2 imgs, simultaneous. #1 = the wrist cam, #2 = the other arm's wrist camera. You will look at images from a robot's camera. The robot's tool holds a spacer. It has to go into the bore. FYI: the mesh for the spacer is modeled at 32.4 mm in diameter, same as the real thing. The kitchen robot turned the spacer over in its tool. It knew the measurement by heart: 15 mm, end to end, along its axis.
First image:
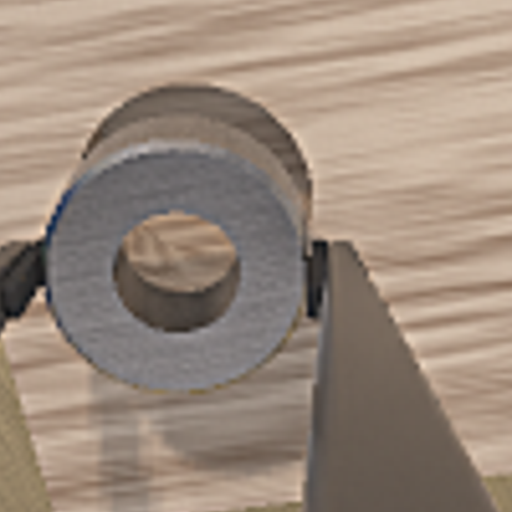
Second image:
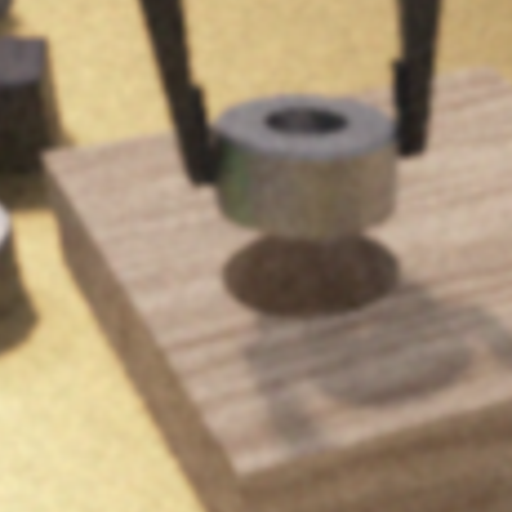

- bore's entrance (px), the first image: (195, 197)
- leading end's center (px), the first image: (182, 237)
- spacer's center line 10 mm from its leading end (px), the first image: (178, 260)
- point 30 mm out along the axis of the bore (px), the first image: (166, 287)
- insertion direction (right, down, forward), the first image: [0.00, -0.40, 0.92]
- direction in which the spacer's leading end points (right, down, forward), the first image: [-0.08, -0.31, 0.95]
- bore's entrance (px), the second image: (311, 271)
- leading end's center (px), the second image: (306, 202)
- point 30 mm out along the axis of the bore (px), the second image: (300, 121)
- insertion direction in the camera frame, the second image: [-0.02, 0.79, 0.62]
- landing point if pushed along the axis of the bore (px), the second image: (311, 271)
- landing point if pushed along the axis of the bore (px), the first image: (194, 198)
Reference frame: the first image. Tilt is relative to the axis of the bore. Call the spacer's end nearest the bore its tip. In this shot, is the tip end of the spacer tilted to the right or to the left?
It's tilted to the left.
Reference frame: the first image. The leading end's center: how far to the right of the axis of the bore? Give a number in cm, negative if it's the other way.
0.0
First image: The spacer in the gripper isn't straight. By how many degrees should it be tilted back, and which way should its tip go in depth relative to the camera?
7°, tip toward the camera
